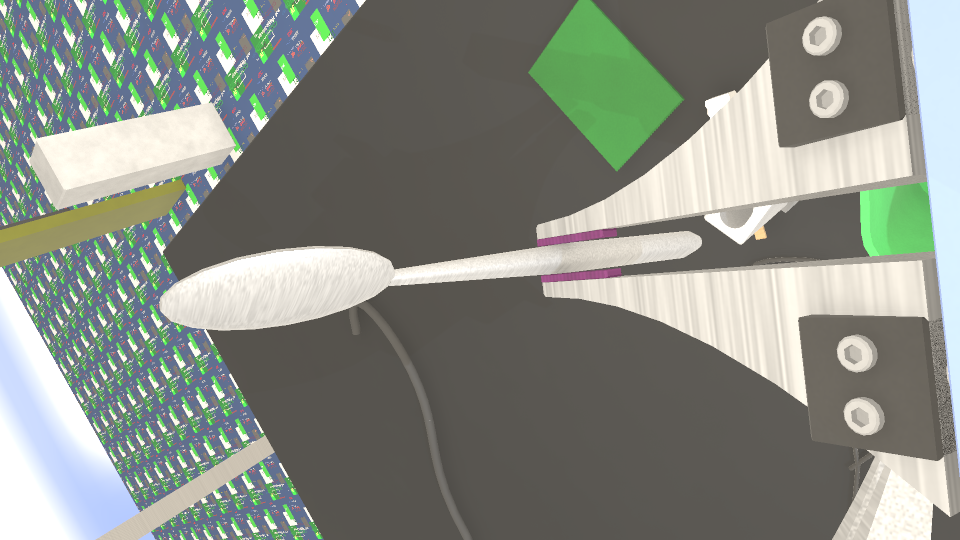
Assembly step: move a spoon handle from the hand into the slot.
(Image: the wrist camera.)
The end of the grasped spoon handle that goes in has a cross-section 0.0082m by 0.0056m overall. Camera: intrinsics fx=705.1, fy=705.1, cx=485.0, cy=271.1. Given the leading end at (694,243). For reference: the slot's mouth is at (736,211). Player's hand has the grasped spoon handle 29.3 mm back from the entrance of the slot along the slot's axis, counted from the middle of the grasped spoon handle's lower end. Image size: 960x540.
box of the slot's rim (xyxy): [719, 194, 753, 228]
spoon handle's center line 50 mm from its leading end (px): (540,260)
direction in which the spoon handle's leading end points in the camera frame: [0.84, -0.10, 0.53]
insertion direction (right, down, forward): [0.62, -0.35, 0.70]
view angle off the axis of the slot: 27°
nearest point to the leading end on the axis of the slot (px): (694,244)
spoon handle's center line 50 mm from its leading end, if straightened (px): (597,320)
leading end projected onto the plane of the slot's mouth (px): (736,210)
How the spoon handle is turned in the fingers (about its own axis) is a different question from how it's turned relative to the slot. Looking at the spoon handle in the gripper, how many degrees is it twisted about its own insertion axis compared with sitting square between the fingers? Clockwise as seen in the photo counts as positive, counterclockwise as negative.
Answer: -27°
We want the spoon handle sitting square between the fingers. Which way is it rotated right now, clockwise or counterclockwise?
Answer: Right now it's rotated counterclockwise, by 27°.
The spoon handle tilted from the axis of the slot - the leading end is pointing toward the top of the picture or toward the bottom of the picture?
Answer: down
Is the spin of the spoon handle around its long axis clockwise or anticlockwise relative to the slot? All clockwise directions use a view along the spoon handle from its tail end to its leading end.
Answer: clockwise
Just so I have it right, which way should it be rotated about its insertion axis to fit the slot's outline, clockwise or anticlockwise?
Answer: Anticlockwise
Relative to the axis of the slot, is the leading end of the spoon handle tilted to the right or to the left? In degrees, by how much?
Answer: right, 20°
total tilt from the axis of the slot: 22°
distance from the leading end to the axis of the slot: 0.2 mm
